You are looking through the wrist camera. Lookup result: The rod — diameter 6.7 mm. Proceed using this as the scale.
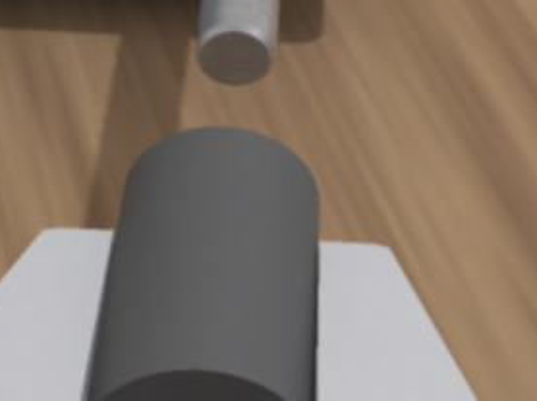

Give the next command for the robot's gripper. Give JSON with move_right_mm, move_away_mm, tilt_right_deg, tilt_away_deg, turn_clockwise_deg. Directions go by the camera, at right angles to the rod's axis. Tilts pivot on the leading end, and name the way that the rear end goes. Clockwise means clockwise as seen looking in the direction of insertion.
{"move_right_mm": 0.0, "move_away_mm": 0.0, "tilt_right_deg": 0, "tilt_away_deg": 0, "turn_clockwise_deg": 0}
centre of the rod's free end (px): [235, 58]
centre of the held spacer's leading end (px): [221, 198]
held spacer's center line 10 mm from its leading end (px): [211, 304]
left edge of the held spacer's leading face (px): [123, 189]
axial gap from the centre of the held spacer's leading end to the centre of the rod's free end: 16 mm
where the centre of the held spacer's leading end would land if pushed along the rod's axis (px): [234, 58]
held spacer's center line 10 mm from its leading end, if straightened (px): [211, 304]
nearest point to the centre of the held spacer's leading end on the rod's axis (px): [221, 198]
